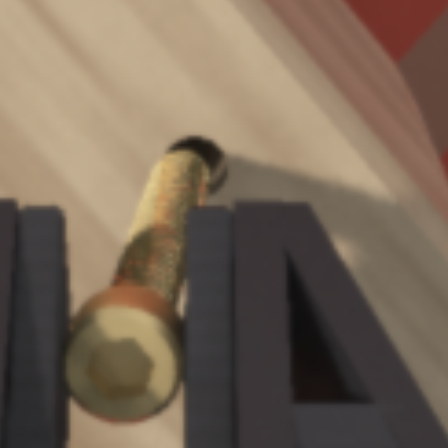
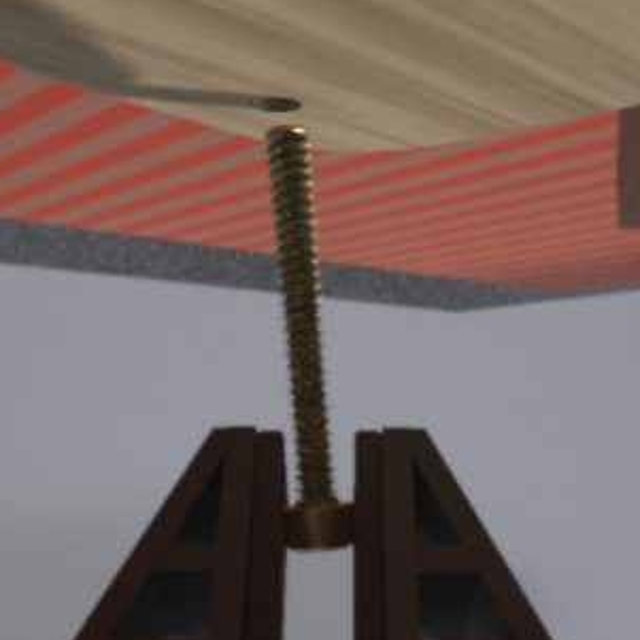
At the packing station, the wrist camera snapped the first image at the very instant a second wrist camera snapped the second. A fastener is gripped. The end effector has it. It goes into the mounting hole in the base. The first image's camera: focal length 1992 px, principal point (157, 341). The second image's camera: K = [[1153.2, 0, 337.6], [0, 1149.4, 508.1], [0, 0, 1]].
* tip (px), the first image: (181, 178)
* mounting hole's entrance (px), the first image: (194, 168)
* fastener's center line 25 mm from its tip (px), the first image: (126, 351)
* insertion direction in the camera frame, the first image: [0.01, -0.38, 0.92]
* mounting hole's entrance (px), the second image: (275, 104)
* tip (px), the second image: (286, 129)
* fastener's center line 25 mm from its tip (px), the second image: (318, 519)
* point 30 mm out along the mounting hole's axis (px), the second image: (274, 574)
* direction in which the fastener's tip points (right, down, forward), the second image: [-0.08, -0.99, -0.10]
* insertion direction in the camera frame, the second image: [0.01, -1.00, -0.06]
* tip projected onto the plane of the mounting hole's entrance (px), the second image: (286, 104)
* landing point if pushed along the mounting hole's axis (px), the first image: (181, 169)
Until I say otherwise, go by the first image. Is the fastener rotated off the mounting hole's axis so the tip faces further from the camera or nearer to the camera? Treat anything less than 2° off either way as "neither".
further
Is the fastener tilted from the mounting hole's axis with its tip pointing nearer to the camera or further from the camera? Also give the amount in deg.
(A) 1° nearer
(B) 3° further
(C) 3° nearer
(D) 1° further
B
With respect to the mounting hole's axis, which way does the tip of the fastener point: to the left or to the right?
right
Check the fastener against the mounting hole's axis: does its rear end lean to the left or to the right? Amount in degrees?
left, 5°
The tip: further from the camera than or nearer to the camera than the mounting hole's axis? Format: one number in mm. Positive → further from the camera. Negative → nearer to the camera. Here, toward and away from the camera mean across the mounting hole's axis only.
0
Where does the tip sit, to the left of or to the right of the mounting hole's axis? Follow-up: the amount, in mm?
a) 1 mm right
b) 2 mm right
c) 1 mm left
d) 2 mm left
c
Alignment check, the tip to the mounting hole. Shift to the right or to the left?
right
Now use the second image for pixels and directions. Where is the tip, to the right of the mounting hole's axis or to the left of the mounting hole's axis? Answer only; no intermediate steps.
right
